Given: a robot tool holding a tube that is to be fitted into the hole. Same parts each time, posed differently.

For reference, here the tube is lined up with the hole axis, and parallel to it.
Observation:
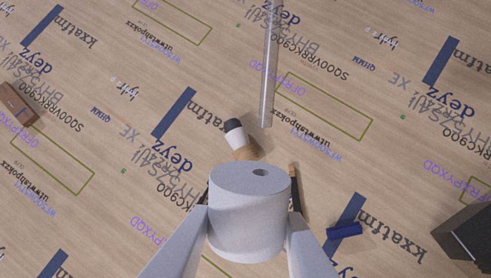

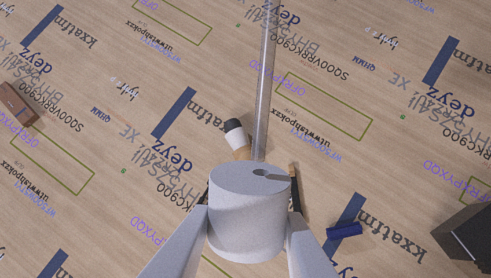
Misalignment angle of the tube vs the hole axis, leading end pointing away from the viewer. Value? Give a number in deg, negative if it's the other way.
0.4
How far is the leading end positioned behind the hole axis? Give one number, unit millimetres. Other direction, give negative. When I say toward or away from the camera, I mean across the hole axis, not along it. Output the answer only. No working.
-3.2

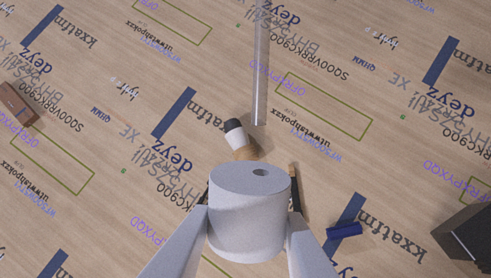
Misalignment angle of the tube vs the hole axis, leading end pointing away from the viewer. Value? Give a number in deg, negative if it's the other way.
-5.4
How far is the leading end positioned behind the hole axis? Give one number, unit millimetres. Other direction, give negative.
-5.5

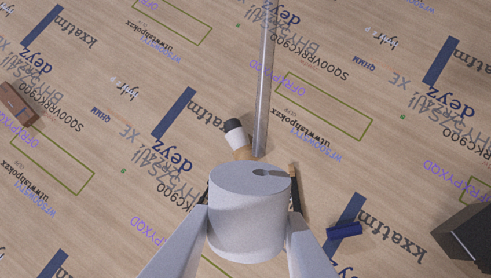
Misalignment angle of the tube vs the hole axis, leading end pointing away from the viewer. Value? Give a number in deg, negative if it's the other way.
0.0
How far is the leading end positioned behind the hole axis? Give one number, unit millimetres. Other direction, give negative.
1.1

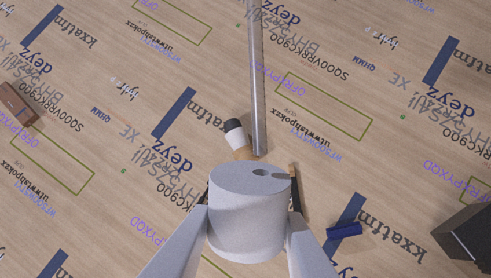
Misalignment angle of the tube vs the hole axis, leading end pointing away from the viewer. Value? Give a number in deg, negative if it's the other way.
-4.6
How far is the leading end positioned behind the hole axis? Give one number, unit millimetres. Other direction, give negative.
-1.4

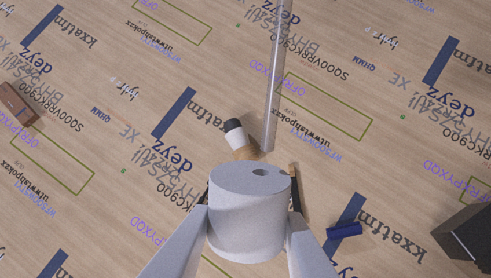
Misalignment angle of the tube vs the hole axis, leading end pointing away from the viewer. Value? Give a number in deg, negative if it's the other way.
1.0
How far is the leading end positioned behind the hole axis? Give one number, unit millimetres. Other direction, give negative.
3.1

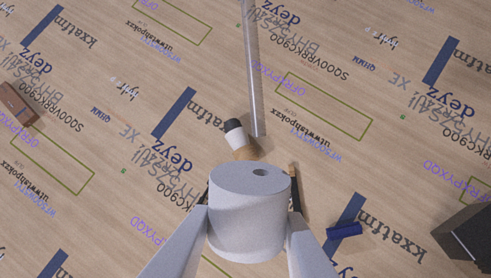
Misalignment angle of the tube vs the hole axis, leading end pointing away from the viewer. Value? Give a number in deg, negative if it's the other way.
-5.8
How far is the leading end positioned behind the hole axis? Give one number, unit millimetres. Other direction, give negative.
3.5

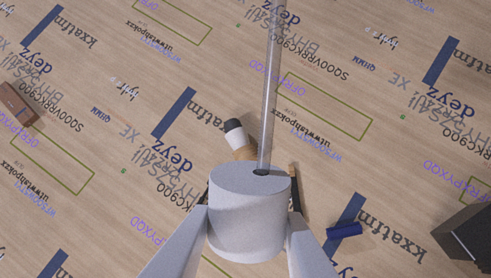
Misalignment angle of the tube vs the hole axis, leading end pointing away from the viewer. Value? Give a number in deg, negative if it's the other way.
-2.2
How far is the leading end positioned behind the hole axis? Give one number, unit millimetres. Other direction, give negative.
1.1
